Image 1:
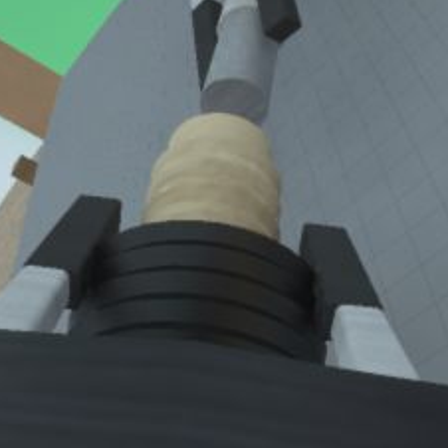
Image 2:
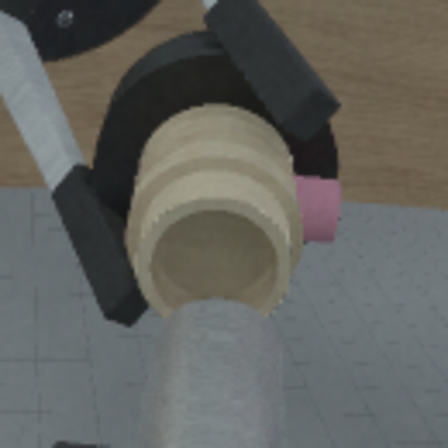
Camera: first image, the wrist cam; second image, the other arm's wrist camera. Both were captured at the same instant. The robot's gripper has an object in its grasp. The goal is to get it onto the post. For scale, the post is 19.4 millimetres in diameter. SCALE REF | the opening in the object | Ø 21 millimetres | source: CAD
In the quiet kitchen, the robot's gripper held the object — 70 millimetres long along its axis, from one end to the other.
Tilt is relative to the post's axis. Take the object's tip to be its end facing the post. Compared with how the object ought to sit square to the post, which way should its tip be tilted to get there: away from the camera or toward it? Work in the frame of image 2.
Away from the camera
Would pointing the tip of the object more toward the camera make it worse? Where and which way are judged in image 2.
Yes
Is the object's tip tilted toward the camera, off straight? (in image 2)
Yes.
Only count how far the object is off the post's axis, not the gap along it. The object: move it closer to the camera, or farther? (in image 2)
Farther
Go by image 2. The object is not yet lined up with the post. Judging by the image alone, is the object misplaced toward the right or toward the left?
Toward the left
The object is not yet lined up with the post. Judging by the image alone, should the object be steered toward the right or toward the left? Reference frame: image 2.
Toward the right
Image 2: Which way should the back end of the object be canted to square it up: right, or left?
It should be canted right.
